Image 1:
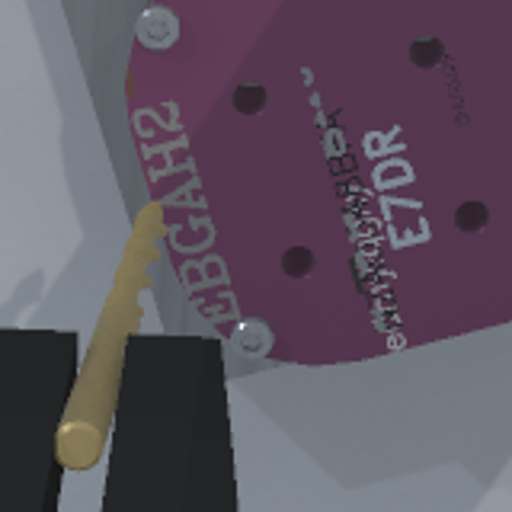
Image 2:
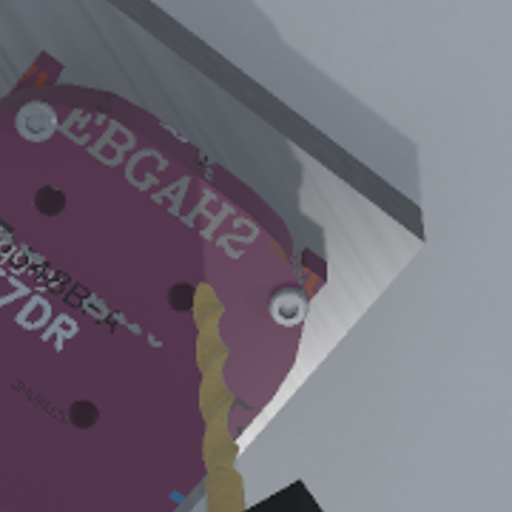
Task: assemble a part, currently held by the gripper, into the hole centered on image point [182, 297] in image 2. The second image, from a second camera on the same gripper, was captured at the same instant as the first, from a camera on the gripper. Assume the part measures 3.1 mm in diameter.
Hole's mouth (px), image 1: [250, 99]
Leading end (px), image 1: [154, 217]
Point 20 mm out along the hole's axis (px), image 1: [246, 181]
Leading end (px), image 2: [207, 294]
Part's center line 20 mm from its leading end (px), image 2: [217, 410]
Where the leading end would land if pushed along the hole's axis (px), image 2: [220, 227]
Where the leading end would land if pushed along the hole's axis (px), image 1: [166, 140]

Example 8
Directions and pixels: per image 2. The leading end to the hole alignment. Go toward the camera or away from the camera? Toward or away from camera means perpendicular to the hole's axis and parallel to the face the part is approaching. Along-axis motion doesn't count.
Away

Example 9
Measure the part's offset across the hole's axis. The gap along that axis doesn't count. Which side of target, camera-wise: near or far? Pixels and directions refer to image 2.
Near.

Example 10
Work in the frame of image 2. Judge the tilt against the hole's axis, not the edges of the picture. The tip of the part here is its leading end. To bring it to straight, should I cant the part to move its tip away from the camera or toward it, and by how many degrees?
Tip away from the camera, 5°

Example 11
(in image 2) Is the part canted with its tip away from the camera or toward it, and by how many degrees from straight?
Tip toward the camera, 5°
